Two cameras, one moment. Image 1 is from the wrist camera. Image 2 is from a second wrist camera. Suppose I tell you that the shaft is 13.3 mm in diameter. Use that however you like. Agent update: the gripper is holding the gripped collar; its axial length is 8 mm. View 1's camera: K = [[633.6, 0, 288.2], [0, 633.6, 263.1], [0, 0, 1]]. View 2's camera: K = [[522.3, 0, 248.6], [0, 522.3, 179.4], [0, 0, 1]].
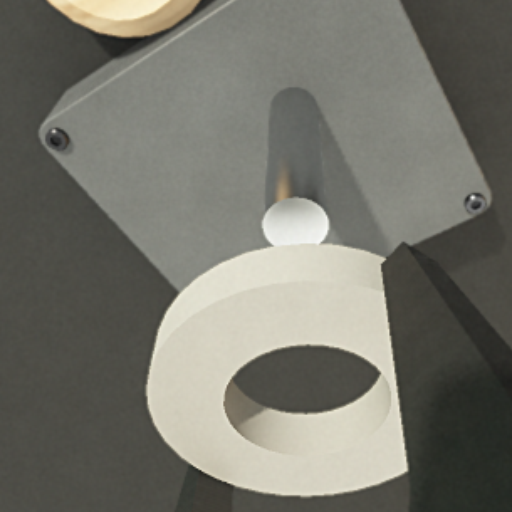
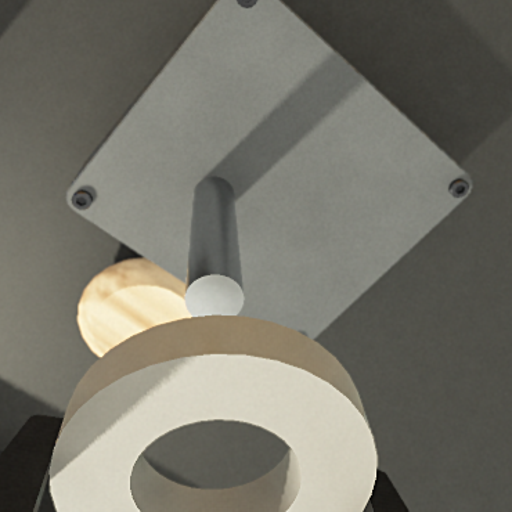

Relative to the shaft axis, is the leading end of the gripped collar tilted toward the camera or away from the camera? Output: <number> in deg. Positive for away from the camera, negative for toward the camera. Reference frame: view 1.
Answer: 0
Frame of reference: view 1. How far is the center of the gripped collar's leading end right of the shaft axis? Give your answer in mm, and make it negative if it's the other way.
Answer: 1
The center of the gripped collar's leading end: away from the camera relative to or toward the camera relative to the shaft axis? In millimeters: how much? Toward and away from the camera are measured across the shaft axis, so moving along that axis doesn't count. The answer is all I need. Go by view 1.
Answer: away, 1 mm
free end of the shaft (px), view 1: (295, 225)
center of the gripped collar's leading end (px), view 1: (305, 363)
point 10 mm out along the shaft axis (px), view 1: (296, 254)
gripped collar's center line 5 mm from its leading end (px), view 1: (306, 387)
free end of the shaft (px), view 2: (214, 299)
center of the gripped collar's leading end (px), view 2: (216, 435)
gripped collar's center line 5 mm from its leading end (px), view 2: (216, 463)
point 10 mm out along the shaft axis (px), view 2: (214, 328)
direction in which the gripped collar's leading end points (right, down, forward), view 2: [-0.06, -0.38, 0.92]
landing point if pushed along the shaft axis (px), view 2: (215, 294)
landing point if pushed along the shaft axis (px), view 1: (301, 228)
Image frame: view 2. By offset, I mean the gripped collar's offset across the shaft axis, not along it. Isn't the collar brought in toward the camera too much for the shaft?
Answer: Yes
